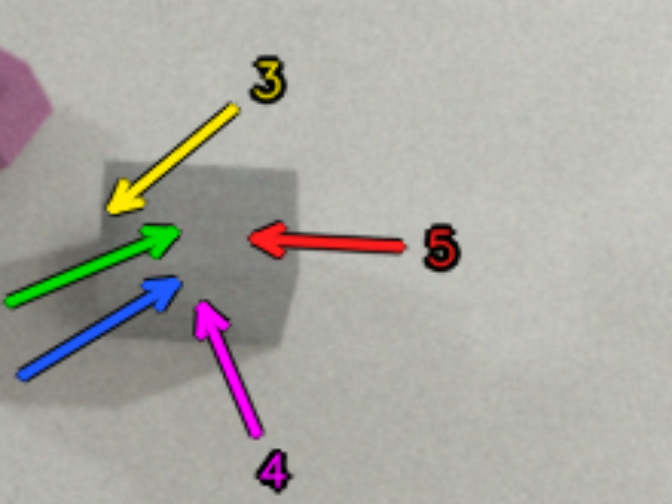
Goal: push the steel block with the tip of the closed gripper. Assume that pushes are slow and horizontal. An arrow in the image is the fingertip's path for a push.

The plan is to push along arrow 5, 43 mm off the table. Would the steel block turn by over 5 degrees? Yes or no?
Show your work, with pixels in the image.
The push goes from (400, 246) to (255, 238).
In the image, it goes mostly left.
The center of mass is at (193, 255). Projected to the push's height, it's at (196, 236).
The push's line passes through the center of mass.
Pushing left, through the center of mass, slides it with almost no turn.
Answer: No
